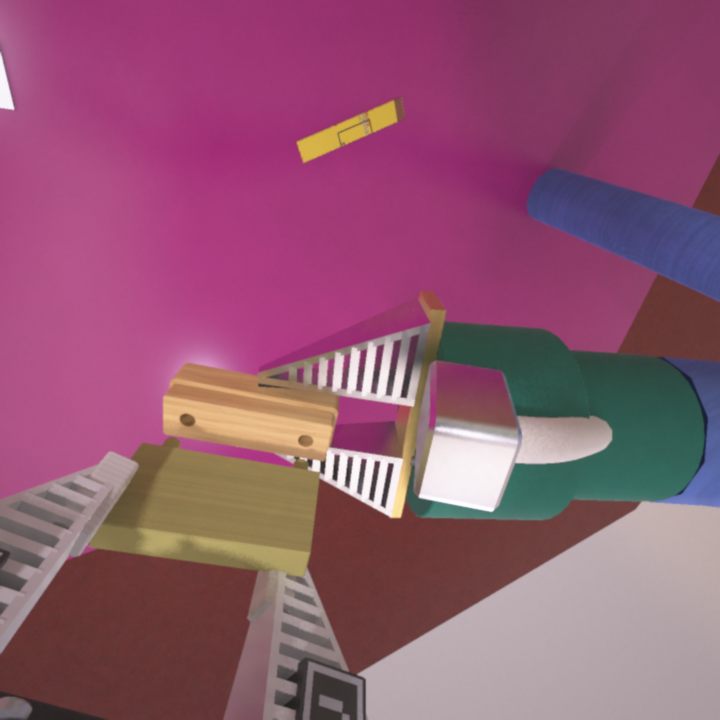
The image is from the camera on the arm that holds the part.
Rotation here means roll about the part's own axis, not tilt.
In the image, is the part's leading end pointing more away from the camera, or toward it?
away

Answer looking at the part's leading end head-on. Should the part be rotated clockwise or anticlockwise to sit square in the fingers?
anticlockwise
